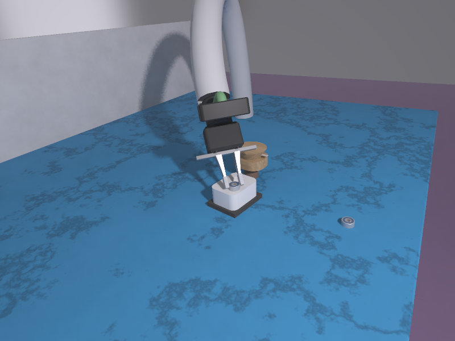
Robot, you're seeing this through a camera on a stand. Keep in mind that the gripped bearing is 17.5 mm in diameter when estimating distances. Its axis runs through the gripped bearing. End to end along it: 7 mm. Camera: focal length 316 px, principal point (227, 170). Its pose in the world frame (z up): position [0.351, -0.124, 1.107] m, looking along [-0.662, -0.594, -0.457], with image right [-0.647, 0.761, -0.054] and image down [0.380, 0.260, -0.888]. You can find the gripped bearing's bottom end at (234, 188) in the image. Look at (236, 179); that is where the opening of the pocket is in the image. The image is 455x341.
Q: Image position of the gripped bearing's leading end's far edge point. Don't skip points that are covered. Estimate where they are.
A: (234, 185)
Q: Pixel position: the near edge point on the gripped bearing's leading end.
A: (234, 191)
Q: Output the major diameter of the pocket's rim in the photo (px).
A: 11
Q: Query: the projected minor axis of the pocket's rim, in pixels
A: 5
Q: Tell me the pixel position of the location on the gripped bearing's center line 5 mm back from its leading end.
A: (234, 185)
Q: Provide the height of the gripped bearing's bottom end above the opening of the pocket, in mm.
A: 1
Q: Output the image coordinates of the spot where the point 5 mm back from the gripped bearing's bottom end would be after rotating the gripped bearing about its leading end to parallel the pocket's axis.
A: (234, 185)
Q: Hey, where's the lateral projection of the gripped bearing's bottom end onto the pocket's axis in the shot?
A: (236, 179)
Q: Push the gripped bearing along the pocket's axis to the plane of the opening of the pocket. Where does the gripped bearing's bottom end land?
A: (234, 188)
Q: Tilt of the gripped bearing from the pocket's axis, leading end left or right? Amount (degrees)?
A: 3 deg right
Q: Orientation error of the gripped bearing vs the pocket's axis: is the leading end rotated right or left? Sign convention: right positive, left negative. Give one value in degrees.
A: +3
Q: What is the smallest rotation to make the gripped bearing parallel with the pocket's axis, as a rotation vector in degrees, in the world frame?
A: [-2, -2, 0]
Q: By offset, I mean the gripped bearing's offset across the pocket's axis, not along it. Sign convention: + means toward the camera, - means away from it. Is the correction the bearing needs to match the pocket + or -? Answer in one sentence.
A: The correction is -.
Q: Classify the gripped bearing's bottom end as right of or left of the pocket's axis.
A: left
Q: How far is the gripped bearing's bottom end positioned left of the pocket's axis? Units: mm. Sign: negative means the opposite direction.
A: +3
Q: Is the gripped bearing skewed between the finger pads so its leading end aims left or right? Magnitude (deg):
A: Can't tell exactly from this view: probably between 43 deg left and 6 deg right. I'd look again from closer, or from another side.
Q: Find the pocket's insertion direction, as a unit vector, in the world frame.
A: [0.00, 0.00, -1.00]
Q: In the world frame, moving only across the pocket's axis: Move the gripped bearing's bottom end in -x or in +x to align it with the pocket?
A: -x
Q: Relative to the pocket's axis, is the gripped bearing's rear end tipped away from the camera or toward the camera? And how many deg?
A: 1 deg toward
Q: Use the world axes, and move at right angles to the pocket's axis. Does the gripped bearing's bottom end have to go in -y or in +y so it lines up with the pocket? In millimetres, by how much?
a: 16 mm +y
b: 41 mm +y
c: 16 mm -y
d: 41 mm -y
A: c
